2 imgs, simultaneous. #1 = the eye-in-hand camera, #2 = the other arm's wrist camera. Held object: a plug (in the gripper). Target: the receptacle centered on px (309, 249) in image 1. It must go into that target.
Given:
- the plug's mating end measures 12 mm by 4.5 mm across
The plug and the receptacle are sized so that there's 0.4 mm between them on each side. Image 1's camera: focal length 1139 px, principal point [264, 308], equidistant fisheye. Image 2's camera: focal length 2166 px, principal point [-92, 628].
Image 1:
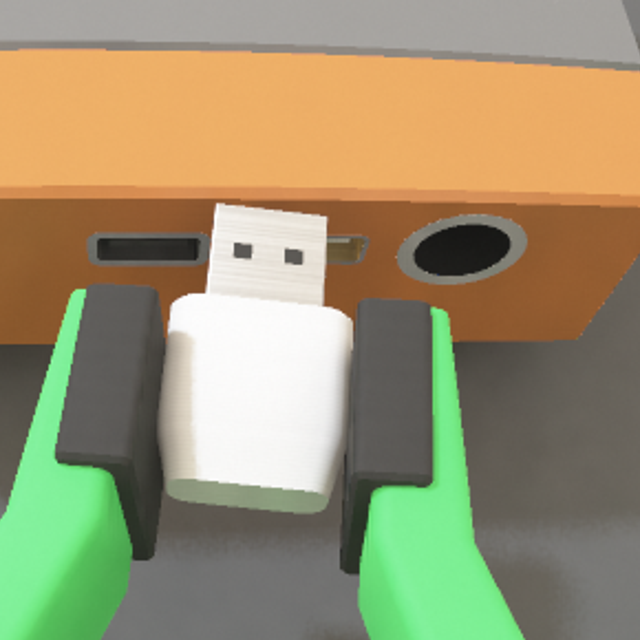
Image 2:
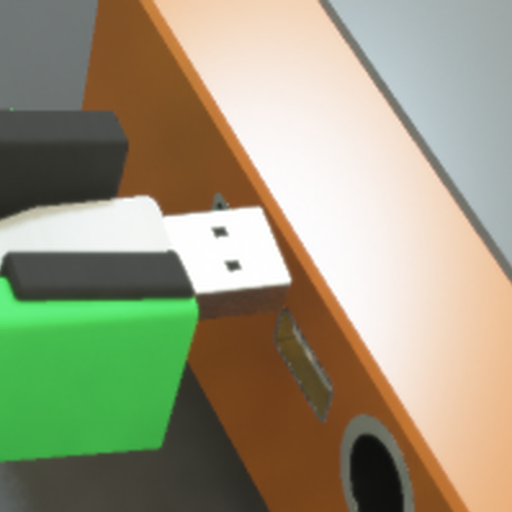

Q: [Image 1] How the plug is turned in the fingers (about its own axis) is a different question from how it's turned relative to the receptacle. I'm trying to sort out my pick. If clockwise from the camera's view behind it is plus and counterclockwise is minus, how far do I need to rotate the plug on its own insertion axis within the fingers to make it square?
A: -7°
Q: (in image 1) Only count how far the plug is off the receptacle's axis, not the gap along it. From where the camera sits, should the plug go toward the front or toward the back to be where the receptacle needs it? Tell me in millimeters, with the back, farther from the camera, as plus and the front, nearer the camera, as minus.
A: +12.3 mm
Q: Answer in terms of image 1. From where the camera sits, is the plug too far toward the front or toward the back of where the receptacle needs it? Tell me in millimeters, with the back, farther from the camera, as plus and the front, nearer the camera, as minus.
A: -12.3 mm
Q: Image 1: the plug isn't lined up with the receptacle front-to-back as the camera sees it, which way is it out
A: forward, toward the camera
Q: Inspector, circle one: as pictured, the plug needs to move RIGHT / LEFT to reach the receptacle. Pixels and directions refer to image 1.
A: Right
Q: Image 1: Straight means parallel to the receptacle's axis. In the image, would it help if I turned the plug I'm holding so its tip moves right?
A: No
